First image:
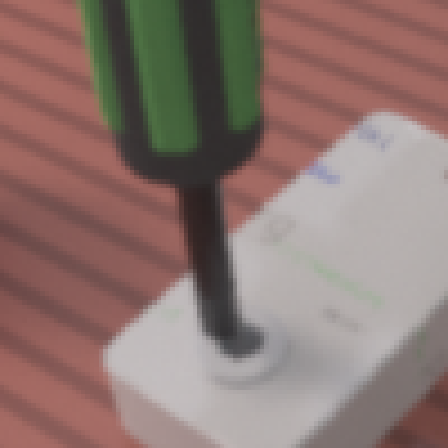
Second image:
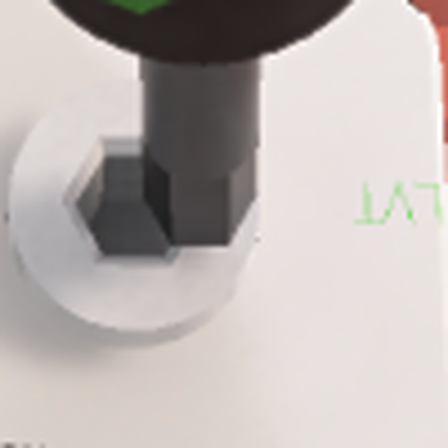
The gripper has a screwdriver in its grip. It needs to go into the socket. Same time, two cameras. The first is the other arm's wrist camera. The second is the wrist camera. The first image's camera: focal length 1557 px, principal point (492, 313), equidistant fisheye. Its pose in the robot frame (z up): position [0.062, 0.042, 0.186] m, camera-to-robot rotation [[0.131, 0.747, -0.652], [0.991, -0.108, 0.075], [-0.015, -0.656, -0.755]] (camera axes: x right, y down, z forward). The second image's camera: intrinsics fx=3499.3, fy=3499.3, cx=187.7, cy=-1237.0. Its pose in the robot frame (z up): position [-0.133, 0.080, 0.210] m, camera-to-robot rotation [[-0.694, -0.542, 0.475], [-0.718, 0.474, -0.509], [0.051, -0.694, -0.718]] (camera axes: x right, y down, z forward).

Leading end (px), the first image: (222, 328)
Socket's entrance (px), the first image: (240, 340)
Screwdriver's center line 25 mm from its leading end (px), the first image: (202, 209)
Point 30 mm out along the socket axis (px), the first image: (209, 190)
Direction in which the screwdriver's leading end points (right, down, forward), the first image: [-0.03, 0.63, 0.77]
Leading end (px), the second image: (200, 198)
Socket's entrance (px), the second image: (134, 200)
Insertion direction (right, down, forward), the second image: [-0.05, 0.69, 0.72]
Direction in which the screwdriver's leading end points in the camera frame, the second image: [0.00, 0.69, 0.72]
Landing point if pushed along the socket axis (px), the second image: (199, 200)
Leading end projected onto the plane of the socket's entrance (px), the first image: (222, 329)

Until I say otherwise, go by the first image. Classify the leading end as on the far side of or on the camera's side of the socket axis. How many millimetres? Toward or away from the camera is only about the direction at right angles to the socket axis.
3 mm to the far side

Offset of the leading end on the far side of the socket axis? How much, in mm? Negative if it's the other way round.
3

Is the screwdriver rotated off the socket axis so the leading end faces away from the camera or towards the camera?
Away

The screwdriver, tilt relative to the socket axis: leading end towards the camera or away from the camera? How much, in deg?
2.3° away

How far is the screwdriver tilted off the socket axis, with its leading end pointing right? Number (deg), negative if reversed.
-1.9

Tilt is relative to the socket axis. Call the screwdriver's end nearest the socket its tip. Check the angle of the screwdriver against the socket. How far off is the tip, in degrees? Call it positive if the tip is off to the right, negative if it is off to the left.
-1.9°

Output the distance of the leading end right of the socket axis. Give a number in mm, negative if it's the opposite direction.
-2

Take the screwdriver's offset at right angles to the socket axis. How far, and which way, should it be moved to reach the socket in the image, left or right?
2 mm right
